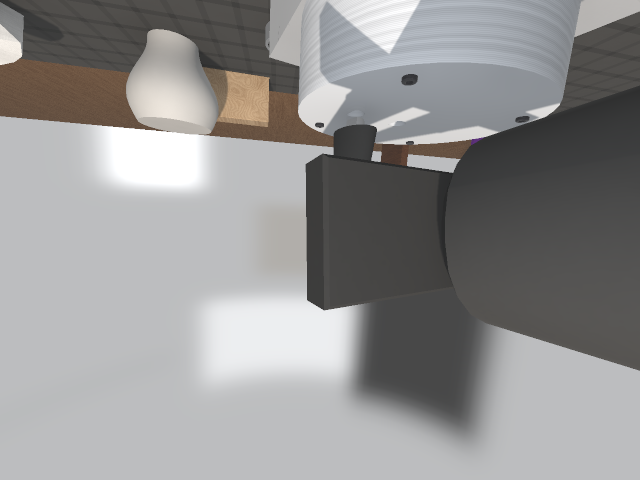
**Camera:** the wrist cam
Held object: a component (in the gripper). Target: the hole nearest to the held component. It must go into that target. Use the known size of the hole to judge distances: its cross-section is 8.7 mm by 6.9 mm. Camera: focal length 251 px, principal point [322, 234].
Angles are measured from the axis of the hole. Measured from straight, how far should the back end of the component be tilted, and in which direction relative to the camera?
5°, away from the camera
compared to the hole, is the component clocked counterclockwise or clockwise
clockwise
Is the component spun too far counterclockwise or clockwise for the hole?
Clockwise
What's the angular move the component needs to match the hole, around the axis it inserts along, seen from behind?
10 degrees counterclockwise
